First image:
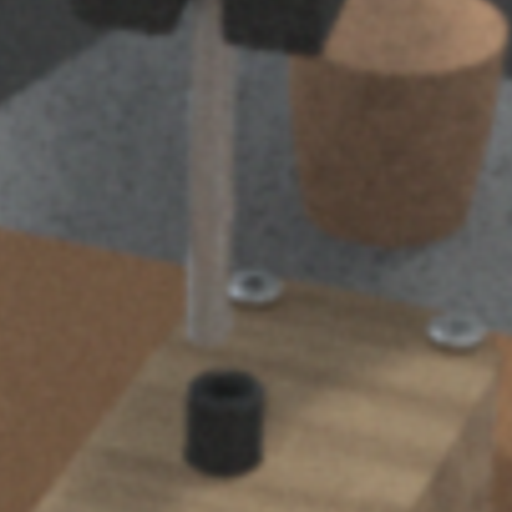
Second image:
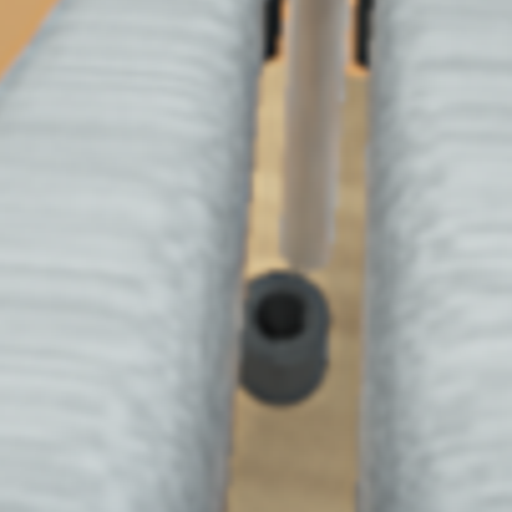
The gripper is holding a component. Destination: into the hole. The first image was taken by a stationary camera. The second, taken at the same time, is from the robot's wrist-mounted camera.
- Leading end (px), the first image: [208, 333]
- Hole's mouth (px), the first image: [226, 386]
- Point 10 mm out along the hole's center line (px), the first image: [230, 297]
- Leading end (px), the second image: [305, 249]
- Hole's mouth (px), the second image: [281, 313]
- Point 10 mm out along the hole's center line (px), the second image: [283, 251]
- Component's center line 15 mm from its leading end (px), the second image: [312, 127]
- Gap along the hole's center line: 7 mm
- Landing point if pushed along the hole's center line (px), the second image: [303, 290]
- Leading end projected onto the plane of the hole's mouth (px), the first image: [205, 393]
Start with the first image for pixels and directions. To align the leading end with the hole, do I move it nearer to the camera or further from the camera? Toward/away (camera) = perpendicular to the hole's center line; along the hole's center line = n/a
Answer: Further
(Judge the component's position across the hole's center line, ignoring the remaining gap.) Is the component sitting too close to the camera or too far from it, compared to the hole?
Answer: Too close
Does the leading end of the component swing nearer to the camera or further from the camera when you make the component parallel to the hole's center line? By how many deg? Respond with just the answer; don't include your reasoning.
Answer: 6 degrees nearer
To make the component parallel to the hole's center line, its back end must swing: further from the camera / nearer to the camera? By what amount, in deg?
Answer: 6 degrees further
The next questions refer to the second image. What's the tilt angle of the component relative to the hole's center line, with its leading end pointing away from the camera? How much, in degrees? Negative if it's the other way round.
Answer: -6
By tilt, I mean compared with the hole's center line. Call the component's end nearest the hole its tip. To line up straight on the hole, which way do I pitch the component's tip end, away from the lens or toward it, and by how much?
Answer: Away from the lens, 6°
